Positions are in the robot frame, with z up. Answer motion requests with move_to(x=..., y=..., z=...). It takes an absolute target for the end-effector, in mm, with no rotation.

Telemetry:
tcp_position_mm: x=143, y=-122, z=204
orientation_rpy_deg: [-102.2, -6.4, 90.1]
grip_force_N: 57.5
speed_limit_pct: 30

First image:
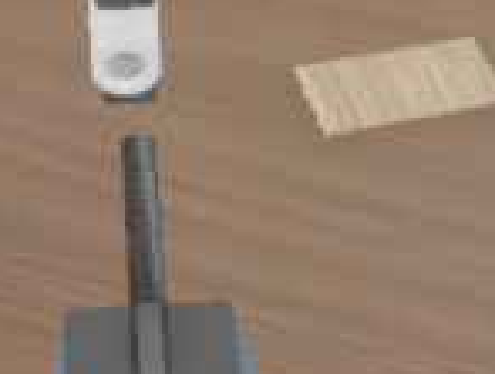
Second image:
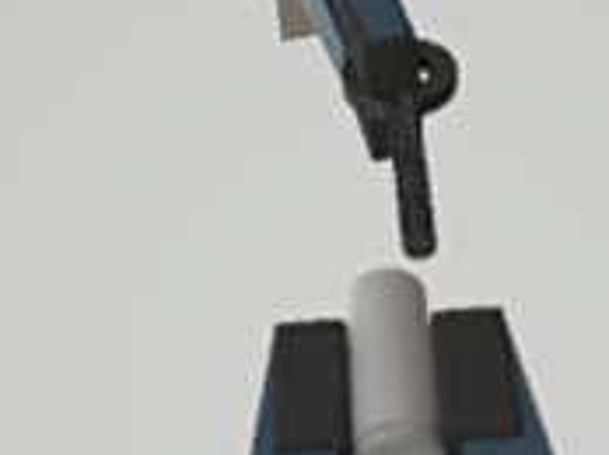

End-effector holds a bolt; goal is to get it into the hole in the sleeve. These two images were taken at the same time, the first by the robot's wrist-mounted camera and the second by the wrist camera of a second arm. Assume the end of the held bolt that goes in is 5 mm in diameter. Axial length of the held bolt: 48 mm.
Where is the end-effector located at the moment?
x=143, y=-122, z=204
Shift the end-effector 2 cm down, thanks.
move_to(x=143, y=-122, z=184)
